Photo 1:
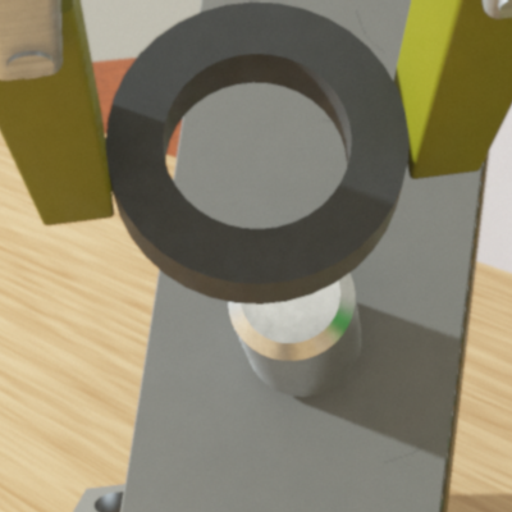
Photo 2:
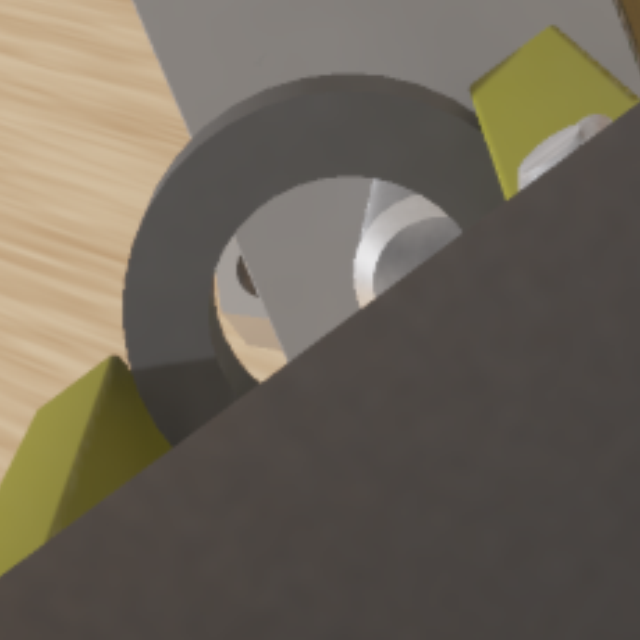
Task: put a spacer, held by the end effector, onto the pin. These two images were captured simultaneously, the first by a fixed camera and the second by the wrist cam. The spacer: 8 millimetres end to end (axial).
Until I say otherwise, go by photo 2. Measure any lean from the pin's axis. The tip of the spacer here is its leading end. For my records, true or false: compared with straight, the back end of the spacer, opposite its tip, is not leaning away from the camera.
True
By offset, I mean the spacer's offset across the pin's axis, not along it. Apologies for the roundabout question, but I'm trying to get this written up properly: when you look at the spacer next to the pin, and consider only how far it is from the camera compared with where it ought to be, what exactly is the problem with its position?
It's too close to the camera
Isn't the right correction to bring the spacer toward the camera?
No
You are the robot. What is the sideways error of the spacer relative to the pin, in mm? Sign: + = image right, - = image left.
-8.7 mm
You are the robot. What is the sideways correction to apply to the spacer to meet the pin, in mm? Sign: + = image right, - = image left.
+8.7 mm
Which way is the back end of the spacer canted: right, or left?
It's canted right.
